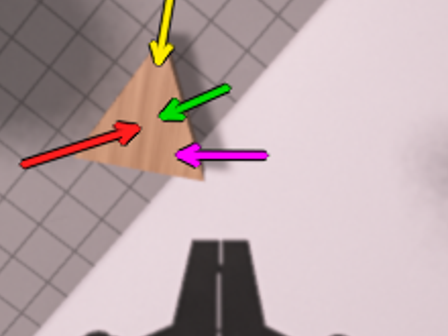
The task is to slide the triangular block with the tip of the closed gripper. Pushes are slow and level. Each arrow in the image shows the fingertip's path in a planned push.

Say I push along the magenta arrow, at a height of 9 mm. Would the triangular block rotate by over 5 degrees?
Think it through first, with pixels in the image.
The push goes from (264, 155) to (180, 154).
In the image, it goes mostly left.
The center of mass is at (148, 121).
The push's line passes below the center of mass.
Pushing left, below the center of mass, turns it clockwise.
Answer: Yes
